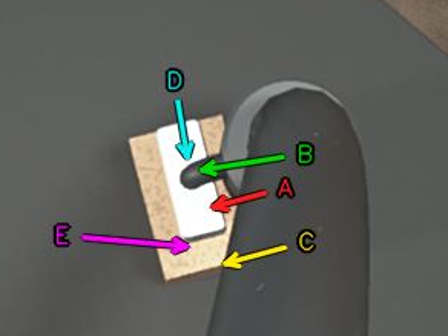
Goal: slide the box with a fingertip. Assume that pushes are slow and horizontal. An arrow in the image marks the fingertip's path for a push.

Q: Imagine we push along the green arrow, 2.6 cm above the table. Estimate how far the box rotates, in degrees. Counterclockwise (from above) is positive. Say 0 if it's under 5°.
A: 12
